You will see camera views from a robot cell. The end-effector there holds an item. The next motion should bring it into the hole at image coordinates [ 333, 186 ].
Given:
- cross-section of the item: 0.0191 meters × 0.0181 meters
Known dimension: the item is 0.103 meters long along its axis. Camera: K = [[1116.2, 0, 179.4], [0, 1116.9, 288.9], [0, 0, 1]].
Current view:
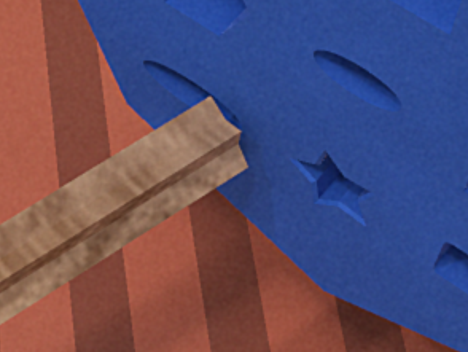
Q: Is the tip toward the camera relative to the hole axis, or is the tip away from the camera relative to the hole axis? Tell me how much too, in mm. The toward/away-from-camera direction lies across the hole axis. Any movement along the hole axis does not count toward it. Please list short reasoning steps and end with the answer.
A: Tip at (224, 132), hole at (333, 186)
Gap along the axis ≈ 3.2 mm
Pushed straight in, it lands at (232, 123)
Its miss has a component of 18.7 px away from the camera
Scale that way ≈ 2.0 px/mm
Offset = 18.7 / 2.0 = 9.4 mm
Answer: away, 9.4 mm

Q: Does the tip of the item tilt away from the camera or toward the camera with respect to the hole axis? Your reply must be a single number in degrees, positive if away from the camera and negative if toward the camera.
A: -5

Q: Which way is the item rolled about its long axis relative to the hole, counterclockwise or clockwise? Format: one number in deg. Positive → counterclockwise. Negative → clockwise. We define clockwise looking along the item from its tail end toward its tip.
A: +17

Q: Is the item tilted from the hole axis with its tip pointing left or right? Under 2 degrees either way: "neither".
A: right
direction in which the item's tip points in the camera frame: [0.81, -0.53, 0.23]
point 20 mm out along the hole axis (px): (281, 247)
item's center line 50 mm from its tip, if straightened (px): (88, 282)
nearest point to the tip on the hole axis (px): (325, 196)
